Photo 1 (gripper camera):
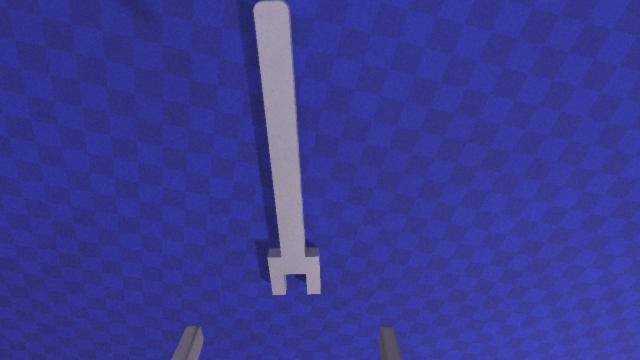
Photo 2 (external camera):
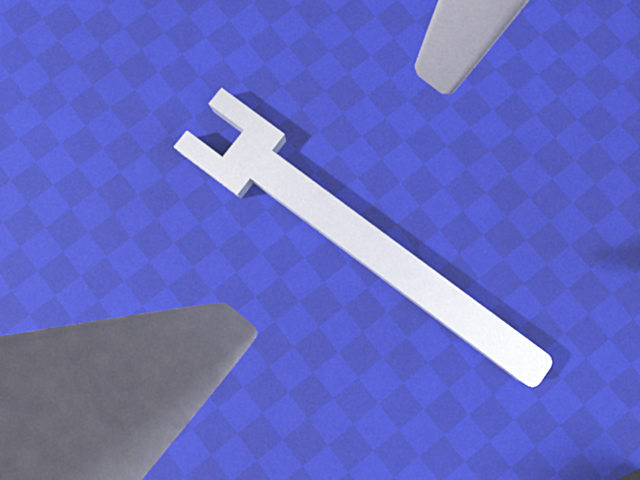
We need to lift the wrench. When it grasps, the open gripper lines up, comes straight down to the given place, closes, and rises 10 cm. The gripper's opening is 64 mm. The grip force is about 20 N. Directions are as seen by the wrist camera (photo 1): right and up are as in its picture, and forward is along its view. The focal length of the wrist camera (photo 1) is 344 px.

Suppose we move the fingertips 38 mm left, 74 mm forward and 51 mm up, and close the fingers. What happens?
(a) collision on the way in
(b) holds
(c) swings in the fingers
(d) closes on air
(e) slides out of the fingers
a
